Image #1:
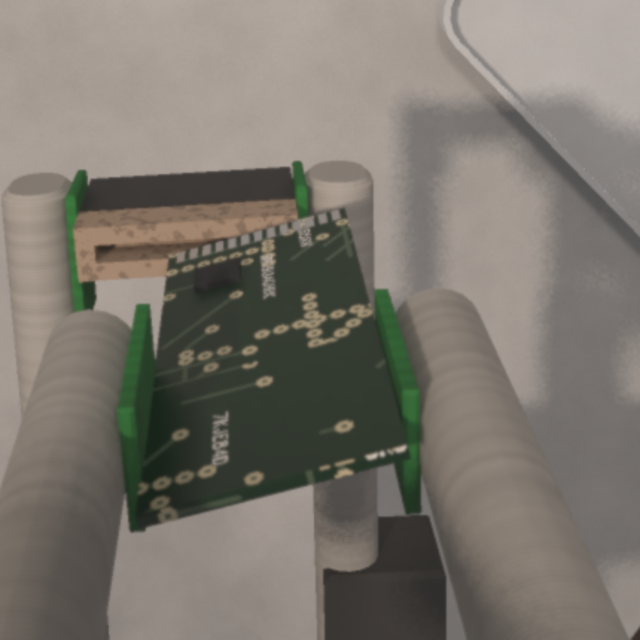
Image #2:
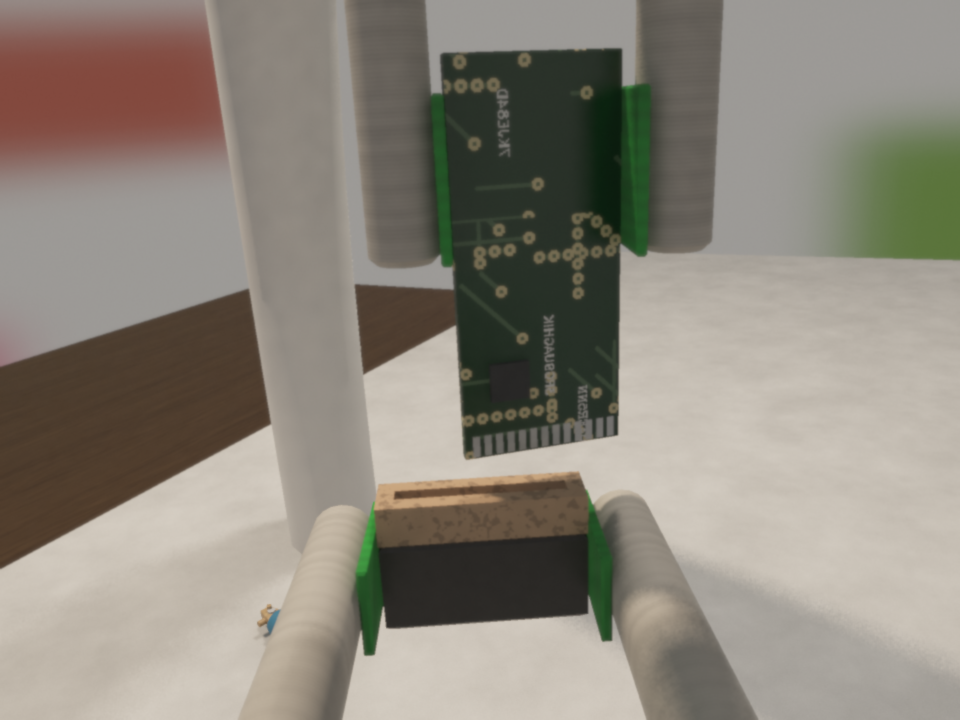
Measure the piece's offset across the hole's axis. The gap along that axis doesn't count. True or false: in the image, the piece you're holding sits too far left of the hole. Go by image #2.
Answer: False
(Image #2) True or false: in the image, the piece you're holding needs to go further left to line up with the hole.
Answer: True
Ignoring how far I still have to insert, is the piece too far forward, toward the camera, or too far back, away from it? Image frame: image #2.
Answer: It's too far back.
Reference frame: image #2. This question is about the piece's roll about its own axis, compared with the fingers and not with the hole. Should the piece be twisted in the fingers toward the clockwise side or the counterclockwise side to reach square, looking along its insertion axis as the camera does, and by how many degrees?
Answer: the clockwise side, 12 degrees
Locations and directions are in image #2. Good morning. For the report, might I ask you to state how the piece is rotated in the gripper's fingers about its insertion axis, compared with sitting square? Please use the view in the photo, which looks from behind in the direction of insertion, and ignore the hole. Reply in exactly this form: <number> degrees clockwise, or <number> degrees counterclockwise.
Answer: 12 degrees counterclockwise
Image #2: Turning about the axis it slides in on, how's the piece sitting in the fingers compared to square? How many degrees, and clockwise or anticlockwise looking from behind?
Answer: 12 degrees anticlockwise
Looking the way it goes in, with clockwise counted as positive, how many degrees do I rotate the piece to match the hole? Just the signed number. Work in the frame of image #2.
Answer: +12
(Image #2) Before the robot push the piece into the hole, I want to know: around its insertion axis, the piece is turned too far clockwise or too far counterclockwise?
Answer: Too far counterclockwise
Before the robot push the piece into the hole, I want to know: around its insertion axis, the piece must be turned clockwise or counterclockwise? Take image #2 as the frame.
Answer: Clockwise
